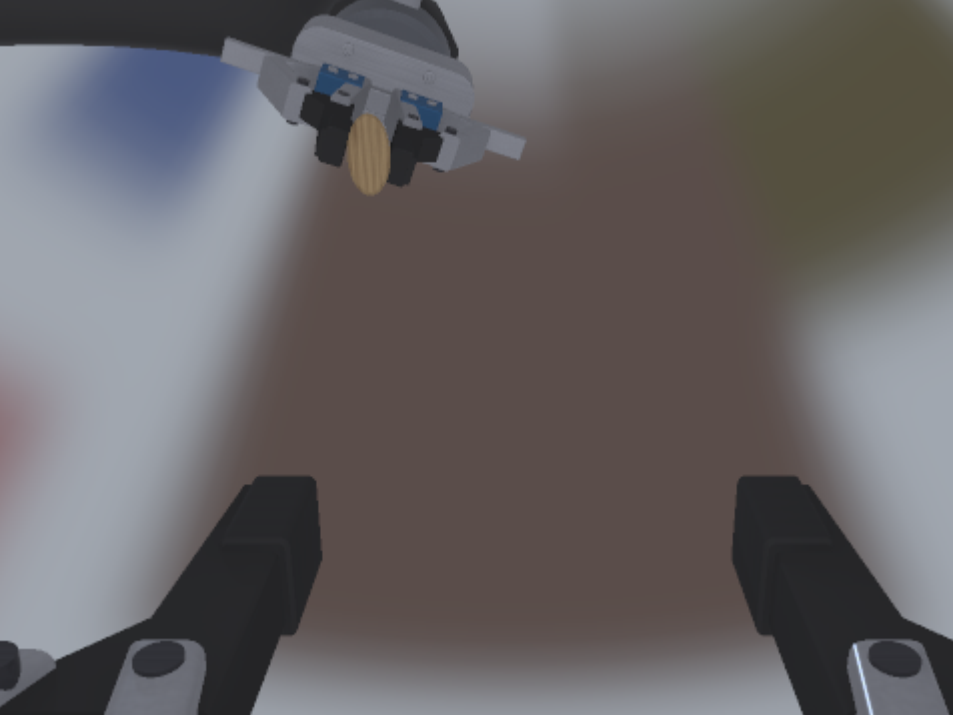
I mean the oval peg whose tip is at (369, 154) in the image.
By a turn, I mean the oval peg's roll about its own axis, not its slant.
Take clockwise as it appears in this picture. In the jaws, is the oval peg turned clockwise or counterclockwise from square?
Counterclockwise
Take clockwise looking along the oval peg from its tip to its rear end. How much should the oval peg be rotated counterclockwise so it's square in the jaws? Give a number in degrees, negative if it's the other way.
-19
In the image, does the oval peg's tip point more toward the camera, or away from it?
Toward
